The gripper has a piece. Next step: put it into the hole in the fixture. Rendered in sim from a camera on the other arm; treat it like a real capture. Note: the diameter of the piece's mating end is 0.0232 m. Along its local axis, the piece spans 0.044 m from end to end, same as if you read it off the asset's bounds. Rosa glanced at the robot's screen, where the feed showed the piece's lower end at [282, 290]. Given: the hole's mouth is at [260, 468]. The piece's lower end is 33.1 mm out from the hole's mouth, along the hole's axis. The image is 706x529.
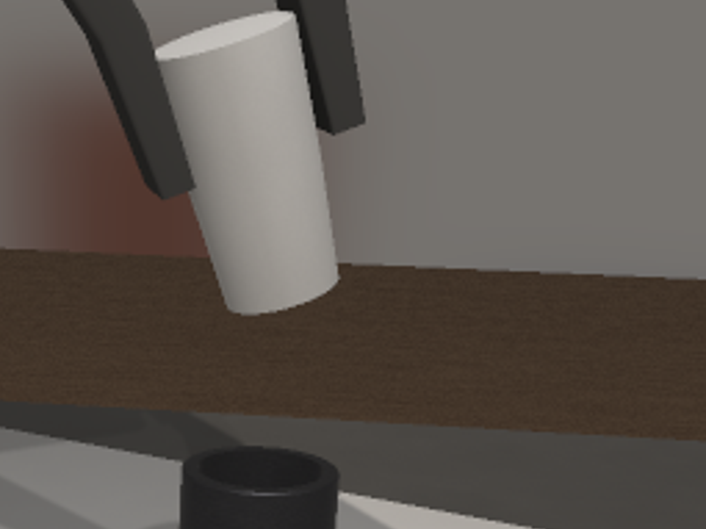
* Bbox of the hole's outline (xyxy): [197, 450, 324, 488]
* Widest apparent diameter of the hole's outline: 127 px
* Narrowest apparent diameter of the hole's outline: 38 px
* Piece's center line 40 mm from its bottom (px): [227, 60]
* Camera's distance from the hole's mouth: 27.4 cm
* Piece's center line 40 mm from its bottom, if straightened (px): [296, 47]
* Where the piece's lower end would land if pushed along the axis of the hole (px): [271, 470]
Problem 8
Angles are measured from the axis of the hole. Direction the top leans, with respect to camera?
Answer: Toward the camera.
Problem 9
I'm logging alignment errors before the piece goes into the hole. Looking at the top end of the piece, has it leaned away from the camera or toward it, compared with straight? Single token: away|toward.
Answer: toward
